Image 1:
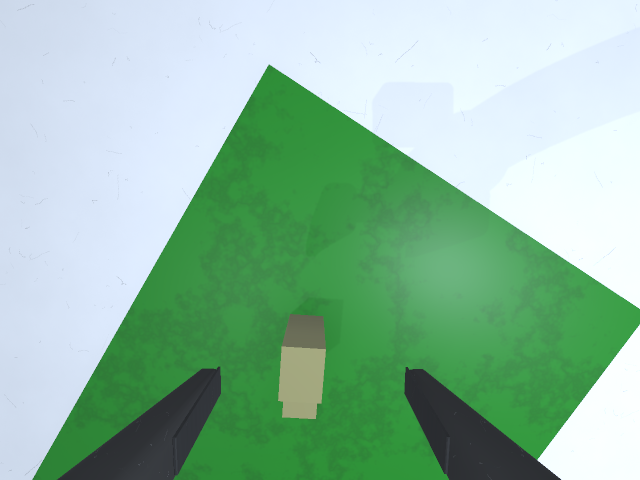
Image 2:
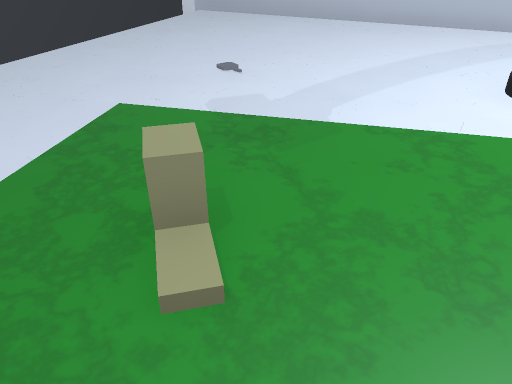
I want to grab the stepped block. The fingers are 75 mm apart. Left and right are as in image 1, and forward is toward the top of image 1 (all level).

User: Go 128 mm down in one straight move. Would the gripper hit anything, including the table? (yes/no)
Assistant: yes
